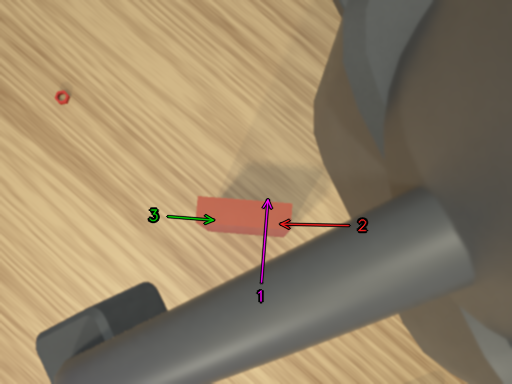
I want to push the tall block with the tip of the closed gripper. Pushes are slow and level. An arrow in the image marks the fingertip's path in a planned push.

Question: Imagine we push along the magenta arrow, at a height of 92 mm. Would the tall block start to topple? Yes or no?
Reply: Yes
